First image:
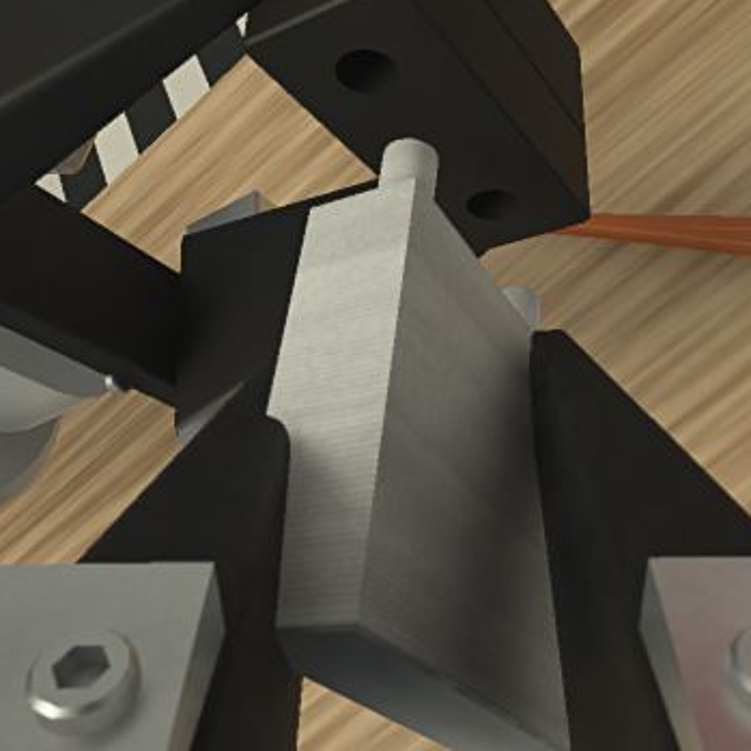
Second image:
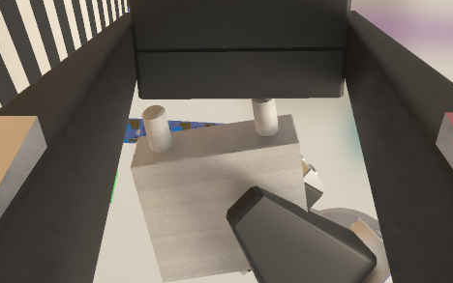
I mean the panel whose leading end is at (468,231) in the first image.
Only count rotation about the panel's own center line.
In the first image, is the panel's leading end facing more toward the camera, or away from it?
Away
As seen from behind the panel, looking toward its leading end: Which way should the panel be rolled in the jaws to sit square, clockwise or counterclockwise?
Clockwise
